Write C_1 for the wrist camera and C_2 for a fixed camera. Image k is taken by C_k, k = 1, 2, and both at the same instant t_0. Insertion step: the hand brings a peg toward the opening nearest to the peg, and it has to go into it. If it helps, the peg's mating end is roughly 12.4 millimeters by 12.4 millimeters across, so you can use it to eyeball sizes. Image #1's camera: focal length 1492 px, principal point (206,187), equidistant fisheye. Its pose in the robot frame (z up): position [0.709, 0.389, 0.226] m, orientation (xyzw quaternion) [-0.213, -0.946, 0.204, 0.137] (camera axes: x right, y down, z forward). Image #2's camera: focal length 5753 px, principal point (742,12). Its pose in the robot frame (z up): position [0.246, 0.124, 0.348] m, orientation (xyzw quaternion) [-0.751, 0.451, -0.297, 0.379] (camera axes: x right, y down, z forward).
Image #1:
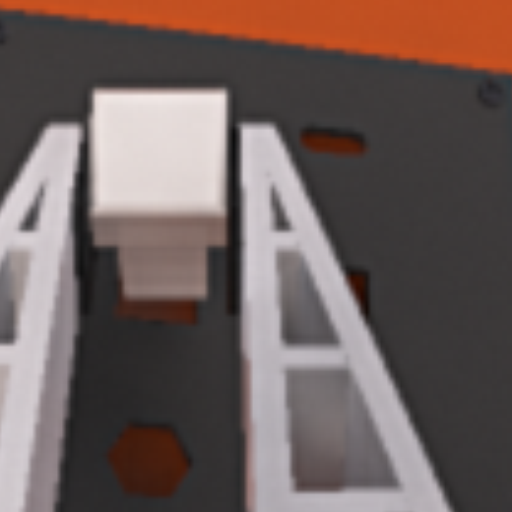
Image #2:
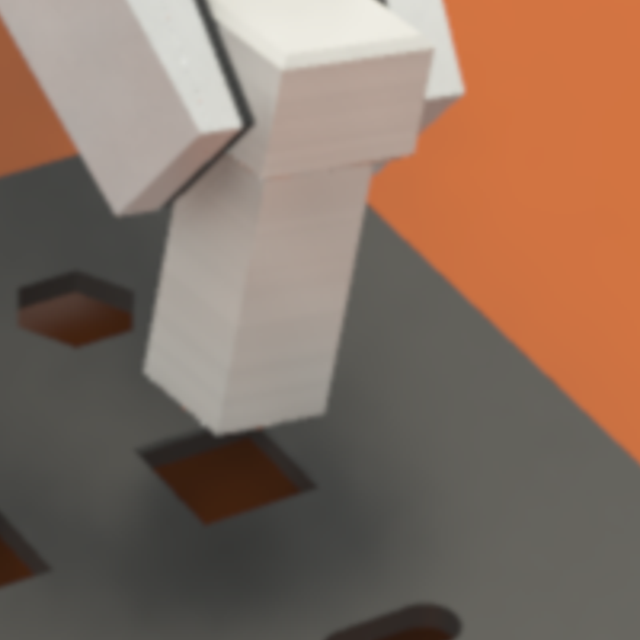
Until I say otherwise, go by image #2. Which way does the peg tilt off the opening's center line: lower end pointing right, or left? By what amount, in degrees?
left, 6°
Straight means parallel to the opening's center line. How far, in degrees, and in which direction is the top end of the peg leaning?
6° to the right
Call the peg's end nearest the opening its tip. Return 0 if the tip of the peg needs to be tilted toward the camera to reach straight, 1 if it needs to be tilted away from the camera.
1
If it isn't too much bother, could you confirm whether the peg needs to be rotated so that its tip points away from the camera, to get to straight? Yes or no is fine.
Yes
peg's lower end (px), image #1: (166,261)
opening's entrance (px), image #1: (158,282)
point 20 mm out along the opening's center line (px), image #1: (178,229)
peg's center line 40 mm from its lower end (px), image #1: (159,151)
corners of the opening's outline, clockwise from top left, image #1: (121,241), (199,250), (196,323), (116,315)
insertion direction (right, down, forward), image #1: [-0.17, 0.44, 0.88]
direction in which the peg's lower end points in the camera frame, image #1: [0.00, 0.40, 0.92]
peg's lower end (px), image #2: (233,396)
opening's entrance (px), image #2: (228,467)
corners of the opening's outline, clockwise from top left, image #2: (137,450), (250,413), (319,484), (206,522)
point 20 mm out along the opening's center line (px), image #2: (240,298)
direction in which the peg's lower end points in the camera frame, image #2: [-0.20, 0.90, 0.39]
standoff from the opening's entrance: 8.5 mm
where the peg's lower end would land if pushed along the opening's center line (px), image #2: (228,467)
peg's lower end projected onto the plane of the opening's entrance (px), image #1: (158,282)
